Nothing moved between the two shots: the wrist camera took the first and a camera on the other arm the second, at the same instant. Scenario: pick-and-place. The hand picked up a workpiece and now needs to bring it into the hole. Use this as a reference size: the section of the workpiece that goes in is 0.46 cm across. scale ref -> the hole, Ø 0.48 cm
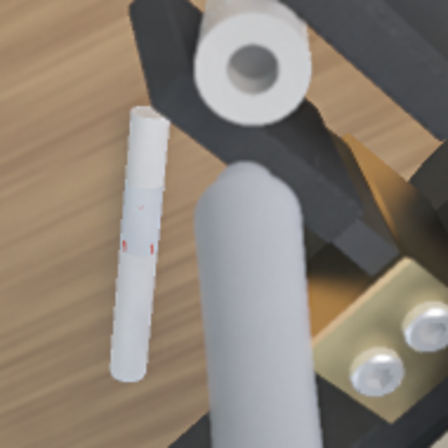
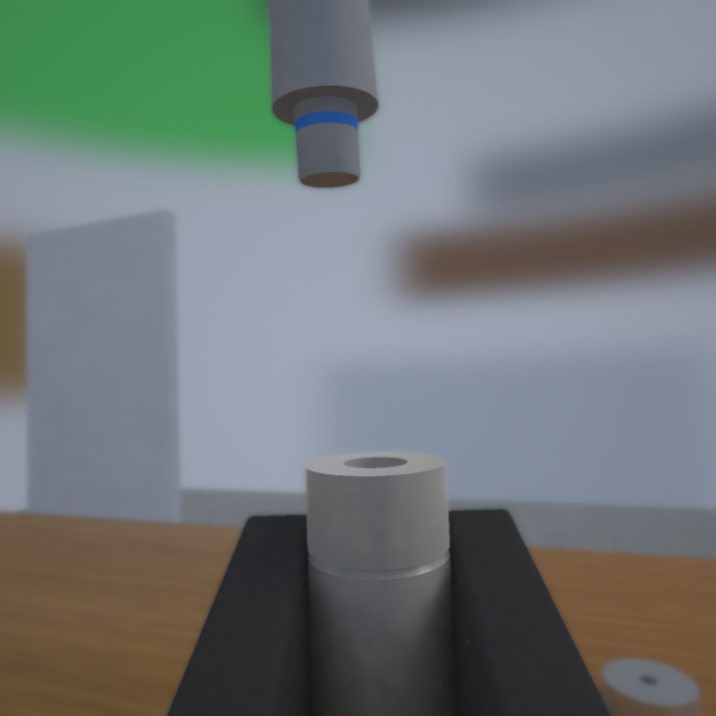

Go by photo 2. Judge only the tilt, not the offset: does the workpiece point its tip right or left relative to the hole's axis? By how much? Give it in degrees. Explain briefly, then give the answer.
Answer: Tip at (329, 180)
10 mm back along its center line: (321, 37)
If it were straight, that would be at (325, 45)
The difference has a component of 3.3 px left
At about 13.86 px/mm, that's 3.3 / 13.86 = 0.2 mm
Its tail end leans asin(0.2 / 10) = 1° that way, so its tip points right
=> 1° right

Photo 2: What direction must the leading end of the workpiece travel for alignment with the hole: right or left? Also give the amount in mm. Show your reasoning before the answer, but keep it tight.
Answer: Tip at (329, 180), hole at (375, 462)
Gap along the axis ≈ 20.7 mm
Pushed straight in, it lands at (339, 467)
Its miss has a component of 36.1 px left
Scale that way ≈ 13.68 px/mm
Offset = 36.1 / 13.68 = 2.6 mm
=> 2.6 mm right

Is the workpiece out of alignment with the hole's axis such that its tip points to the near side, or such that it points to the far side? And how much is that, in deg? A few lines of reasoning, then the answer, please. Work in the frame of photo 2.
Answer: Tip at (329, 180)
10 mm back along its center line: (321, 37)
If it were straight, that would be at (325, 45)
The difference has a component of 8.3 px to the near side
At about 8.75 px/mm, that's 8.3 / 8.75 = 0.9 mm
Its tail end leans asin(0.9 / 10) = 5° that way, so its tip points to the far side
=> 5° to the far side

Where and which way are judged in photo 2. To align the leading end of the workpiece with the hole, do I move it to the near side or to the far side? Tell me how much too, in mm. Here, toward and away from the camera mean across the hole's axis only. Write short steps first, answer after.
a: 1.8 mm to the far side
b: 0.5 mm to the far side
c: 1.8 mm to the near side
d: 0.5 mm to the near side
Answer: Photo 2: tip at (329, 180), hole at (375, 462)
Photo 1: tip at (244, 188), hole at (253, 69)
Let g be the gap along the axis, d the offset away from photo 2's camera, and s the offset to the right in photo 2
s ≈ -2.6 mm
In photo 2 it looks 20.1 mm out along the axis: 0.99 g + 0.17 d + 0.01 s = 20.1
In photo 1 it looks -0.4 mm across the axis (right is positive): -0.75 d + 0.66 s = -0.4
Solving: g = 20.6 mm, d = -1.8 mm
=> a
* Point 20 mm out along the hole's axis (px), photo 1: (251, 146)
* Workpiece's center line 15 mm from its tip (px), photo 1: (253, 292)
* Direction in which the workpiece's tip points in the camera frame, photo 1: [-0.04, -0.43, 0.90]
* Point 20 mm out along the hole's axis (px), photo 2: (365, 197)
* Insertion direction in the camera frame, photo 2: [0.03, 1.00, -0.03]
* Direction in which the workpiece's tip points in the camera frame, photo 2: [0.06, 1.00, 0.07]
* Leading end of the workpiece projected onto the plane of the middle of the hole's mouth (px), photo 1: (247, 102)

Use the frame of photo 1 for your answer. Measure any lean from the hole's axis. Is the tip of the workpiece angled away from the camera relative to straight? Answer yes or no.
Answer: no
